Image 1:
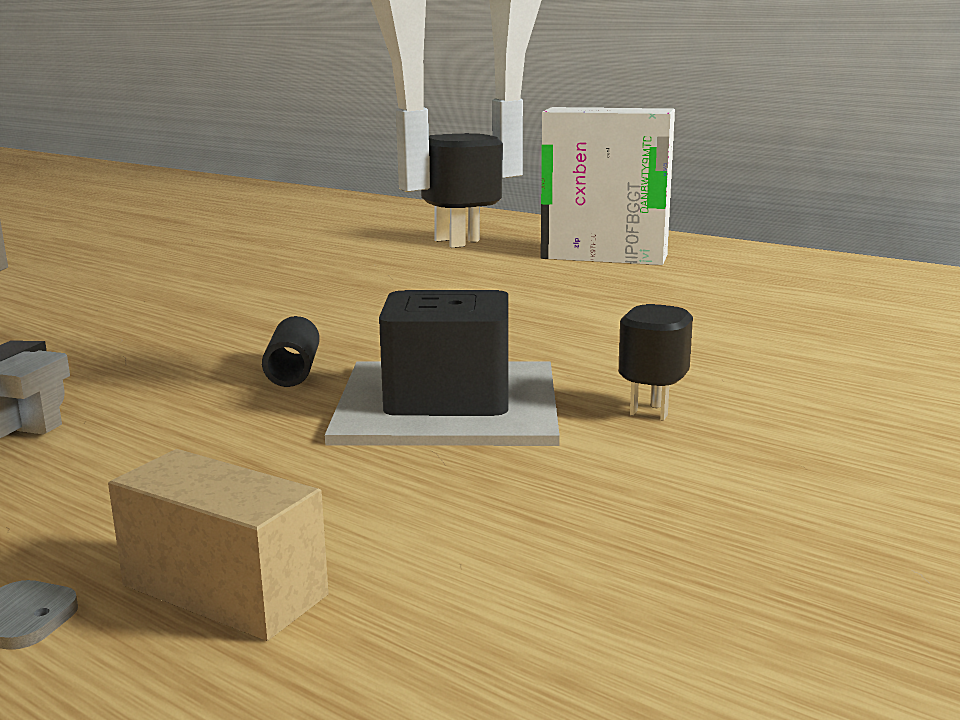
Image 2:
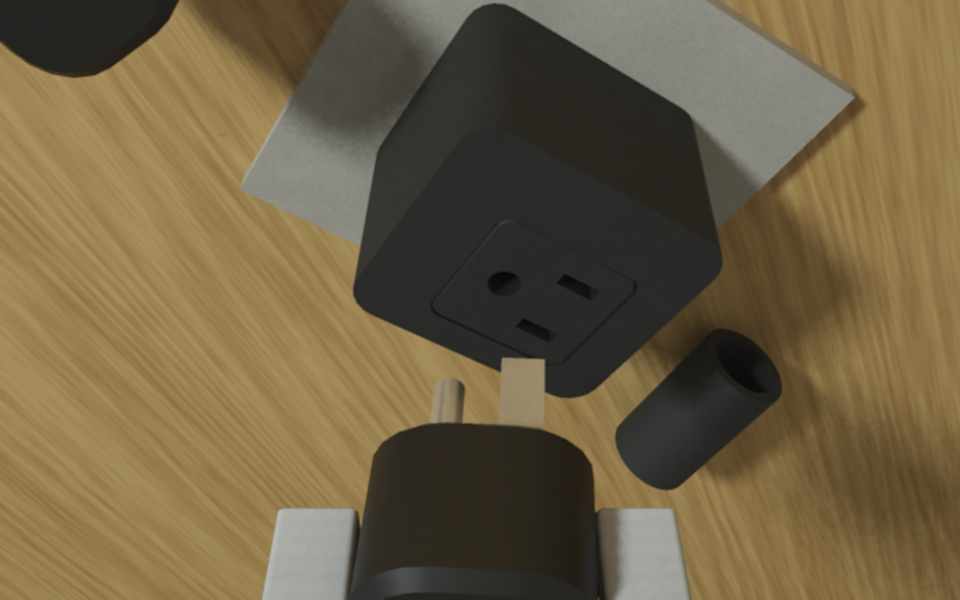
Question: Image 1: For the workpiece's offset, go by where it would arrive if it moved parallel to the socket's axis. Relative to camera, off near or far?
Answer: Near
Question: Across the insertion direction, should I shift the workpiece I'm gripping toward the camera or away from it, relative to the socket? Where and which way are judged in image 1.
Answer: I should shift it away from the camera.
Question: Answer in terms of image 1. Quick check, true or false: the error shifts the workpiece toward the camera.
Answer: True
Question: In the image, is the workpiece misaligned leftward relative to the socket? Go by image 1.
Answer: No
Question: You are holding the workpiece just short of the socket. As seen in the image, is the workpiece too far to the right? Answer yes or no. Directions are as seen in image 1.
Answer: Yes
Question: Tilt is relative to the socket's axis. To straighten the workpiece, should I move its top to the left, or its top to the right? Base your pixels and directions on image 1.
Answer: Top to the left
